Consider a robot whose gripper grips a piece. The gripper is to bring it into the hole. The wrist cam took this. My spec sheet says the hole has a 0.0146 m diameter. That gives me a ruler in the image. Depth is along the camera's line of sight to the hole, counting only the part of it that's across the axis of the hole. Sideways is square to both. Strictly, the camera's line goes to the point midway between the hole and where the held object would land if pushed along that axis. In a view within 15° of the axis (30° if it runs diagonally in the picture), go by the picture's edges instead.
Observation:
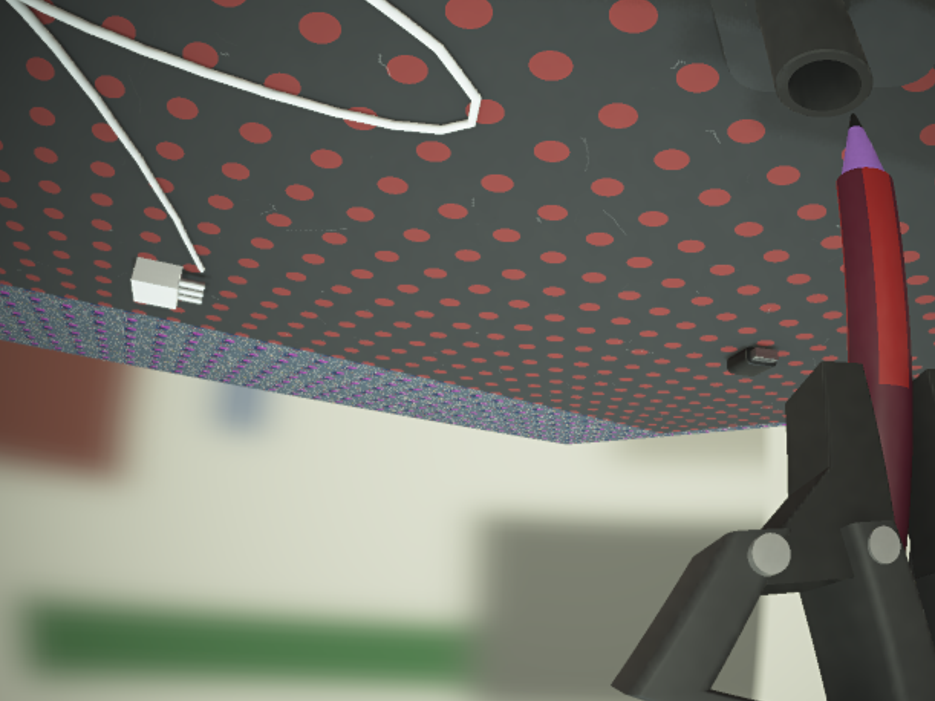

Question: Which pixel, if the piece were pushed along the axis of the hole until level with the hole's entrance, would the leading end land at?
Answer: (848, 98)
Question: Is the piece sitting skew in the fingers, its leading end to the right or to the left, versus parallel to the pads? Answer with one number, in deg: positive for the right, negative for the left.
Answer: +5.1
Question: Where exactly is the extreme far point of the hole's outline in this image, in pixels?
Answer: (832, 110)
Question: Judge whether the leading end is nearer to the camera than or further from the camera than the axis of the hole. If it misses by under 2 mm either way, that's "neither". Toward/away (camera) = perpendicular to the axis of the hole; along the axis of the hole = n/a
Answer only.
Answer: further
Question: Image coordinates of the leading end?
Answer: (853, 115)
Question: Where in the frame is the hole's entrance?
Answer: (824, 86)
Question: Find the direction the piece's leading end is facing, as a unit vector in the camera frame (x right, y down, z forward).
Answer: [0.09, -0.99, 0.12]
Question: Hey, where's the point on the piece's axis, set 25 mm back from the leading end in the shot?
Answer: (870, 225)
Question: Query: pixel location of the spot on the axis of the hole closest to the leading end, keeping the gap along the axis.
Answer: (829, 103)
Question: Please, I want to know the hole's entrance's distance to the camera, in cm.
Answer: 11.3 cm
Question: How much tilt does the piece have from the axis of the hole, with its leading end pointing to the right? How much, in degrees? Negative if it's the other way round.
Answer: +3.9
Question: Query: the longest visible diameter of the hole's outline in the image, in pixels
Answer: 74
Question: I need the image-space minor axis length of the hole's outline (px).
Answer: 51
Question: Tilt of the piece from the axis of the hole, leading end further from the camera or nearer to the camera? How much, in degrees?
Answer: 0.1° nearer
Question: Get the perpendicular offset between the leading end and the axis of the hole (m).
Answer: 0.0061
